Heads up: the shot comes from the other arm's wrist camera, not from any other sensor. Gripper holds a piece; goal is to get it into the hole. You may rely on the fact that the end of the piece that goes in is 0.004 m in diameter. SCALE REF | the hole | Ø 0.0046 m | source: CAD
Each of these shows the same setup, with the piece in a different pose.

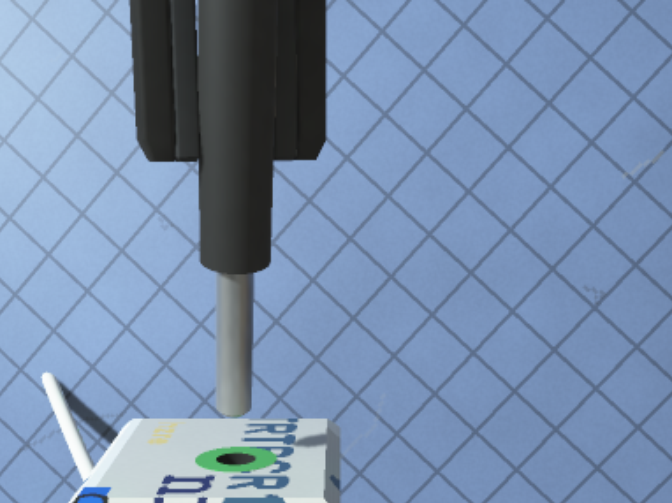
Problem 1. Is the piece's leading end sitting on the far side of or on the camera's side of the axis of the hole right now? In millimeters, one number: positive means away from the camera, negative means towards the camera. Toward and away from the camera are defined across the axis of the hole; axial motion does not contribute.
1.1
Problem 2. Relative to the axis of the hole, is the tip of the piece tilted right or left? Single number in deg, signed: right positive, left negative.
-2.0
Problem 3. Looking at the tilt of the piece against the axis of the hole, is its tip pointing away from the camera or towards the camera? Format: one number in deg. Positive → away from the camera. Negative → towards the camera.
15.0
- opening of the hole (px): (236, 459)
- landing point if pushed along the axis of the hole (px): (234, 456)
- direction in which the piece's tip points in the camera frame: [-0.06, 0.86, 0.51]

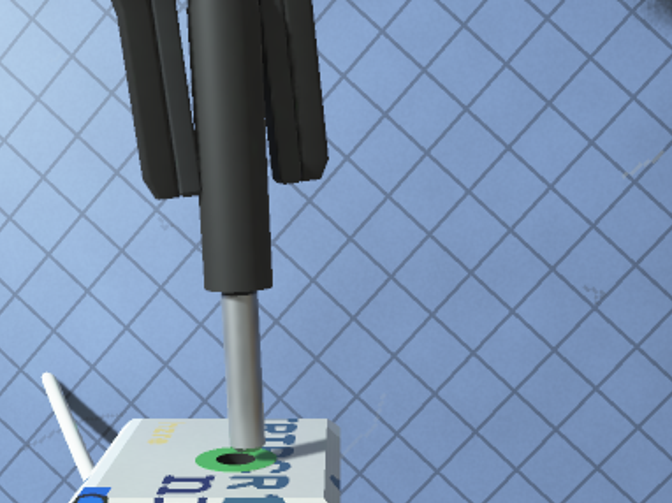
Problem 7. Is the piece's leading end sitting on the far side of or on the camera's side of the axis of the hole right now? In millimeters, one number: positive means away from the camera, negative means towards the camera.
-1.0
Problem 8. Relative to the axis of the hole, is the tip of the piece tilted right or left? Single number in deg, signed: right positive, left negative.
1.6
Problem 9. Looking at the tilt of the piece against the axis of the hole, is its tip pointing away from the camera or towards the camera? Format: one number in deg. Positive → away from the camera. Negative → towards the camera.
-1.1
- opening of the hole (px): (236, 459)
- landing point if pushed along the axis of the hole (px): (248, 461)
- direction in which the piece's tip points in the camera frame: [0.03, 0.97, 0.26]

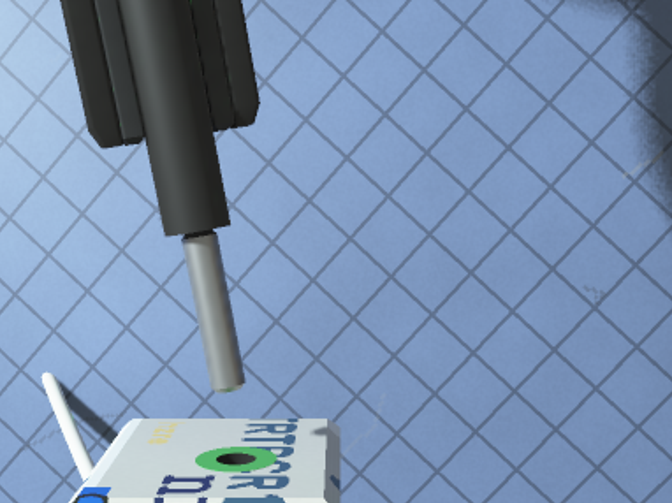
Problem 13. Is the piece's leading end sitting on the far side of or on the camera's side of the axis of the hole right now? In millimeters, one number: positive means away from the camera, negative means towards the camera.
2.9
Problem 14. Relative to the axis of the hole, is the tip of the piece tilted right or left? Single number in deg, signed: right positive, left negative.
9.2
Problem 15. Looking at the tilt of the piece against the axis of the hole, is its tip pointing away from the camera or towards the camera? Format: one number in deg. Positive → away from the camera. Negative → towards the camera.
-3.7
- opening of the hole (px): (236, 459)
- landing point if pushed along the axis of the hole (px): (231, 451)
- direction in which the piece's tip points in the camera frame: [0.17, 0.96, 0.22]

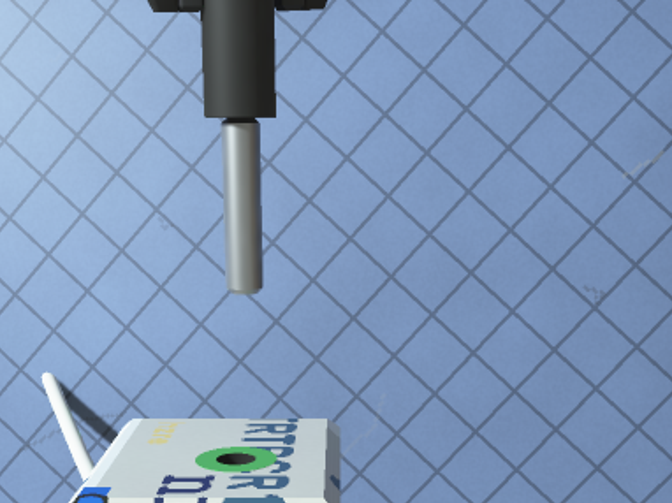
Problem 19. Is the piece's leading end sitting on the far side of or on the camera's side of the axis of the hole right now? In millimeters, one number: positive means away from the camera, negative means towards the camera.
-1.0
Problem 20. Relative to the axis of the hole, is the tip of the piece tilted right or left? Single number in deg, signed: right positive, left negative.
0.0
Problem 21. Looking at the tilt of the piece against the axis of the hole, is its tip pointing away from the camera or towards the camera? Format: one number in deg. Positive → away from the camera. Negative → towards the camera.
0.0
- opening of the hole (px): (236, 459)
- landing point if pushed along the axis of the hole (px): (248, 461)
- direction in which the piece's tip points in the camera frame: [0.00, 0.96, 0.27]

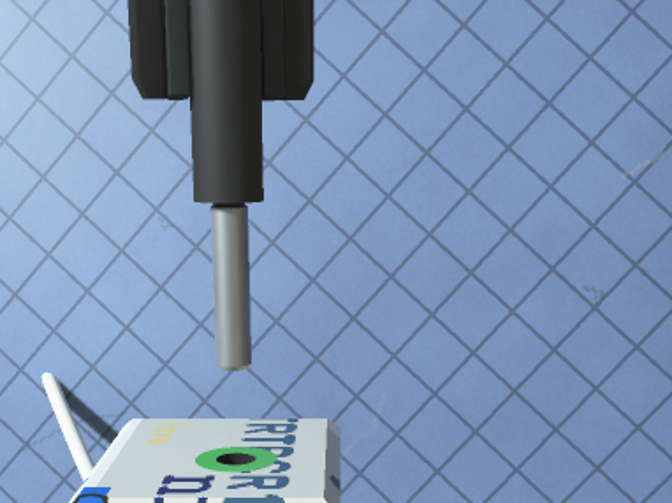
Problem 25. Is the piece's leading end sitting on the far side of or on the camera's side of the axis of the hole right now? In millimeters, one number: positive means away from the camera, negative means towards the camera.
0.0
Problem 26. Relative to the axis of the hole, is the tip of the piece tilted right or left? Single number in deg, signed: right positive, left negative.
0.0
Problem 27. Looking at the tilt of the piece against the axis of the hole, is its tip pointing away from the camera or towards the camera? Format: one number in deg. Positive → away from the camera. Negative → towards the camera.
0.0
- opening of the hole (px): (236, 459)
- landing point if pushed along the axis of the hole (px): (236, 459)
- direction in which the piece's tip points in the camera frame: [0.00, 0.96, 0.27]

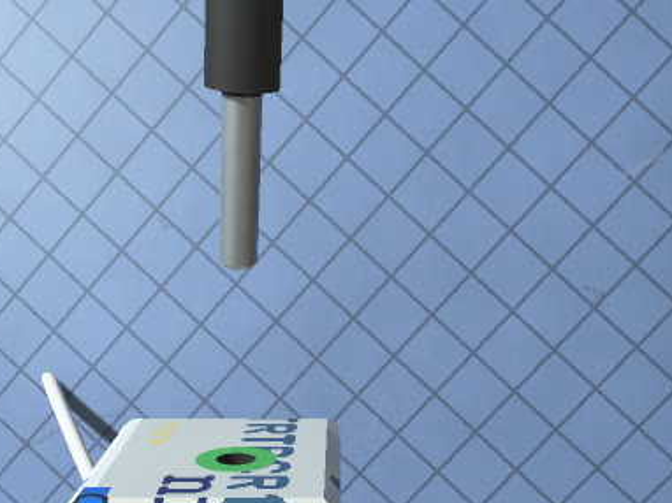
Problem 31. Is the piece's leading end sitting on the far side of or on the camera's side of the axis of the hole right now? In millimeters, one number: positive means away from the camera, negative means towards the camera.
-2.7
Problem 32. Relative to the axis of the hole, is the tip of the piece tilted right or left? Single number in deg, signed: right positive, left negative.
-2.7
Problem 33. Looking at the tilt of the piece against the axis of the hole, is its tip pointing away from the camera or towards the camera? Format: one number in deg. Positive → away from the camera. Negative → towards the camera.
10.9
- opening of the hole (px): (236, 459)
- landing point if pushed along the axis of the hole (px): (243, 466)
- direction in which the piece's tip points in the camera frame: [-0.07, 0.89, 0.44]
